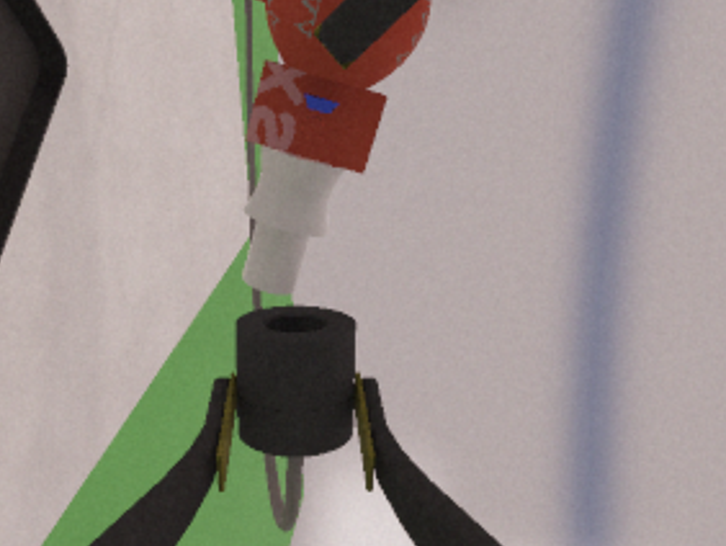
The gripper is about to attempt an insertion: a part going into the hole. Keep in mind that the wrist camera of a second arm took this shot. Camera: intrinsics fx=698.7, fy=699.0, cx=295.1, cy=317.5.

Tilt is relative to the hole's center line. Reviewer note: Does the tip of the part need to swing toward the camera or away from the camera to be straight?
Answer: The tip needs to swing 4° toward the camera.

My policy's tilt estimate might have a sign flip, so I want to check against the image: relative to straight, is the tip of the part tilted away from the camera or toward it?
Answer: The tip is tilted away from the camera.

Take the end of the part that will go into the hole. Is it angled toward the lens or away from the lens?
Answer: Away from the lens

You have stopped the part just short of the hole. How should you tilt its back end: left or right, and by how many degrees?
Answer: Left, 16°

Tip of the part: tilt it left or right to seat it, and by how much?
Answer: Right by 16°

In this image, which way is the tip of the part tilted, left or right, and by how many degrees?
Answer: Left, 16 degrees

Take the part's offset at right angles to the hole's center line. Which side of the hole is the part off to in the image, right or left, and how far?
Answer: Left, 5 mm

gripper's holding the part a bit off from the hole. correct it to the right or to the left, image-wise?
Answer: to the right

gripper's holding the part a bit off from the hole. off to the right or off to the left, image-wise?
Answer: to the left
